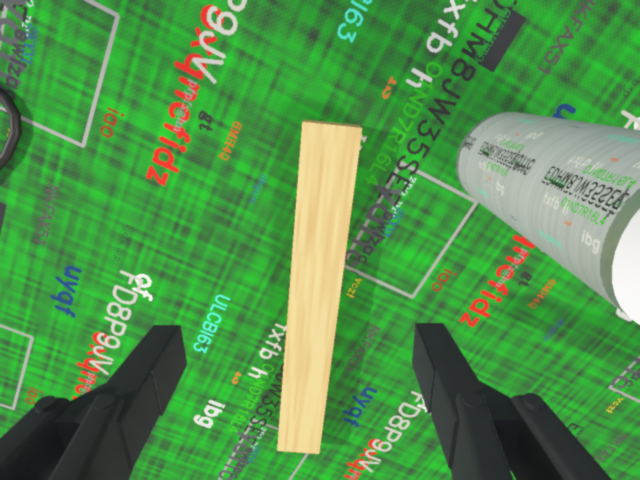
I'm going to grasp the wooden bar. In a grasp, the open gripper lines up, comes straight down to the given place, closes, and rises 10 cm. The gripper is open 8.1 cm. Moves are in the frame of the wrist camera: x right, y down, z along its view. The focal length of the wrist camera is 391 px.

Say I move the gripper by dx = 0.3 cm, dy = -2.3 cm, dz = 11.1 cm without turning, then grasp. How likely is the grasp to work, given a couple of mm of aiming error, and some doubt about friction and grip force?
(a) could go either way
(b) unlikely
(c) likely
c

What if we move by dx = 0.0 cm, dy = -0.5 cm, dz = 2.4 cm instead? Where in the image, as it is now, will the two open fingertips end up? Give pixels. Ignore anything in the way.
(204, 317) and (399, 315)

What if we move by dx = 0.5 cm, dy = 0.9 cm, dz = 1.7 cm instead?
(212, 356) and (416, 354)
